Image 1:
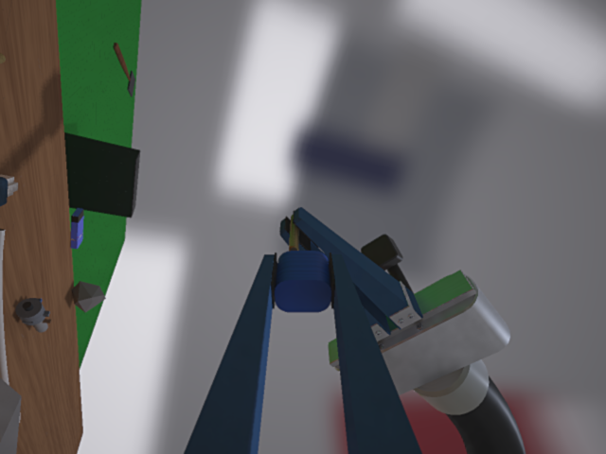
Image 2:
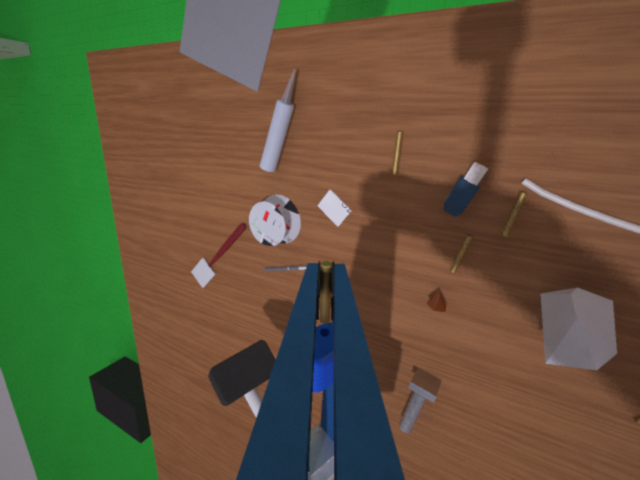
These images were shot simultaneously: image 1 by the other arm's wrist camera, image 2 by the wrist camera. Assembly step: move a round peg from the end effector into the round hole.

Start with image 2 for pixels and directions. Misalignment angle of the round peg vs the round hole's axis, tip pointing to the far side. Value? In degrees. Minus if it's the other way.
0
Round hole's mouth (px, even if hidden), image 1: [293, 259]
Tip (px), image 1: [293, 250]
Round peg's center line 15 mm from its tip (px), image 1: [294, 236]
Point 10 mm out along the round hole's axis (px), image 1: [293, 249]
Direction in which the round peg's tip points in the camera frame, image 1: [0.00, 0.53, -0.85]
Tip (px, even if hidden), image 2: [324, 321]
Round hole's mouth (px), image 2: [324, 332]
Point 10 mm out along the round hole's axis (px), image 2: [325, 319]
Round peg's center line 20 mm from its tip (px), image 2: [325, 292]
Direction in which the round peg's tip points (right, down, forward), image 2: [-0.01, 0.84, 0.54]
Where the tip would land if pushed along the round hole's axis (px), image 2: [324, 332]
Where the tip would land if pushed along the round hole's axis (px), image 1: [293, 259]
